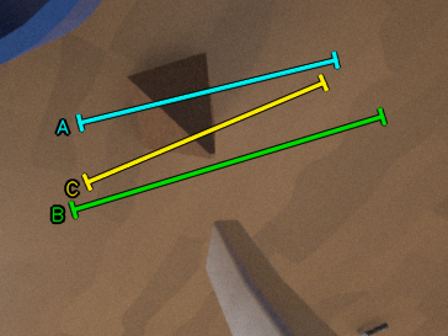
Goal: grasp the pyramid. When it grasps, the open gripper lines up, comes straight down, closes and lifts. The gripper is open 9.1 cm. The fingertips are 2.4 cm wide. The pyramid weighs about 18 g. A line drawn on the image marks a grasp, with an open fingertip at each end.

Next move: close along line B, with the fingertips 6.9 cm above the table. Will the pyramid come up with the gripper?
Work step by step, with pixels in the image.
Open fingertips: [73, 209] and [382, 116]
Way in: clear.
Between the pads: nothing. They close 0.4 cm short of it.
Answer: No.
